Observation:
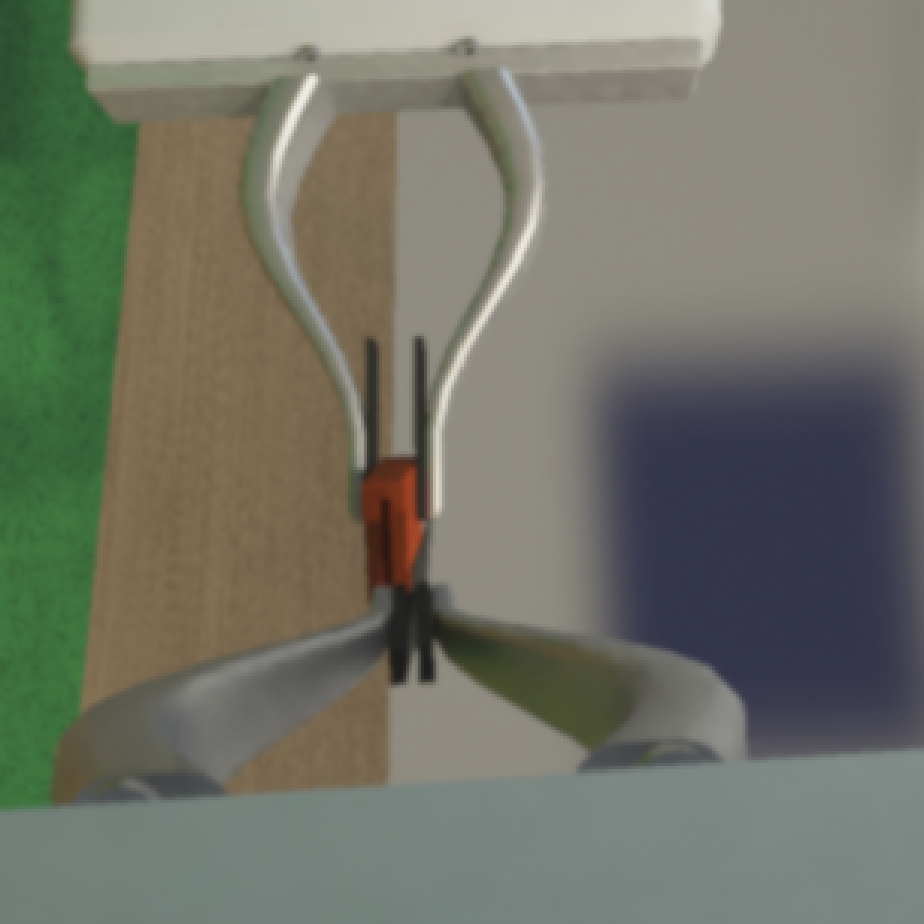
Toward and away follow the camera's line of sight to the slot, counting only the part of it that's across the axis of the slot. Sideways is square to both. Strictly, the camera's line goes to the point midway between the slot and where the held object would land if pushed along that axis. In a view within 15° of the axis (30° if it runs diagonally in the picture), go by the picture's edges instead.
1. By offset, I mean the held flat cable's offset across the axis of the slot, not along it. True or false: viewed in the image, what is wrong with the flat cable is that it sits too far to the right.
True
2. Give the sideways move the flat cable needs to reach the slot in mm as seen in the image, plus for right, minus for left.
-8.6 mm
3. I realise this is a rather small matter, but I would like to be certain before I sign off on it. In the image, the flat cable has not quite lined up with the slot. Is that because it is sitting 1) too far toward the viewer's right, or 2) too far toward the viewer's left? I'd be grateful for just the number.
1
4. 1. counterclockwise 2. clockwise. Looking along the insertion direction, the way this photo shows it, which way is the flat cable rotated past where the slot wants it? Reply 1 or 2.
2
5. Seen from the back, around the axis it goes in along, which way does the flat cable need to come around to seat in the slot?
Counterclockwise
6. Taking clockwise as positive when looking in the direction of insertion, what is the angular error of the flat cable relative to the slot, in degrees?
6.0°
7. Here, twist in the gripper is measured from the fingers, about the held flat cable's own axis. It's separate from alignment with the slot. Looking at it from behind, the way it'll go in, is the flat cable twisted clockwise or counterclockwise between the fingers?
clockwise
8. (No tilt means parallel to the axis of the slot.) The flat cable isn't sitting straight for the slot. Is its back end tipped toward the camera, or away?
Toward
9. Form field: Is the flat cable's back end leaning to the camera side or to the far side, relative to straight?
The back end leans 2.2° to the camera side.
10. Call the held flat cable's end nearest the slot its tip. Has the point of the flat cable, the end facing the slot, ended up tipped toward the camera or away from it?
Away from it
